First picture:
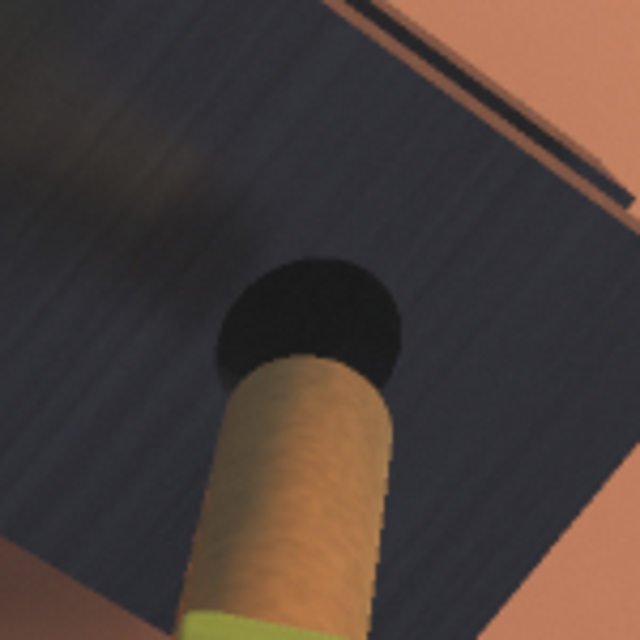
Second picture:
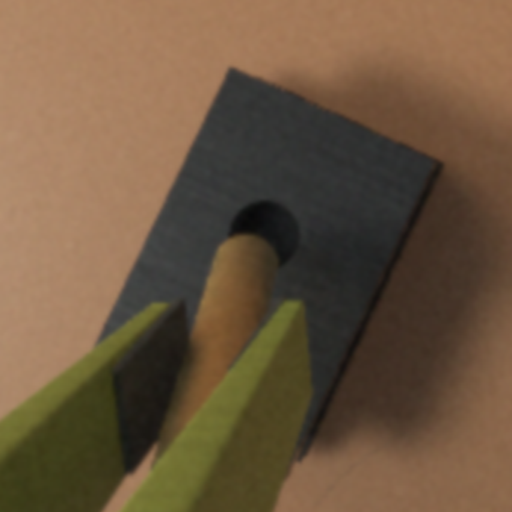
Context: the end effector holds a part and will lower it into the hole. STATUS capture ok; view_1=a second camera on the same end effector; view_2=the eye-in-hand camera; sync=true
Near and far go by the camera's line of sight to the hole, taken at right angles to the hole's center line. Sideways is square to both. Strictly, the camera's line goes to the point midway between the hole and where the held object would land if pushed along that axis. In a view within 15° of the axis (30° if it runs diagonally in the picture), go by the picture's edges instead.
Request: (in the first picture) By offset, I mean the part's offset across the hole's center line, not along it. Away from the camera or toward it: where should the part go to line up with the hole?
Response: Away from it
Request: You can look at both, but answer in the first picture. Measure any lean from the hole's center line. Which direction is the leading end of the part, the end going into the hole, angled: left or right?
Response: right
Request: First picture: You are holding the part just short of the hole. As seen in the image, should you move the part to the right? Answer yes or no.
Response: Yes
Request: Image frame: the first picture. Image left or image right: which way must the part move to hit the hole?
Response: Image right
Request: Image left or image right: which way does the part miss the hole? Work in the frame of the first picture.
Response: Image left
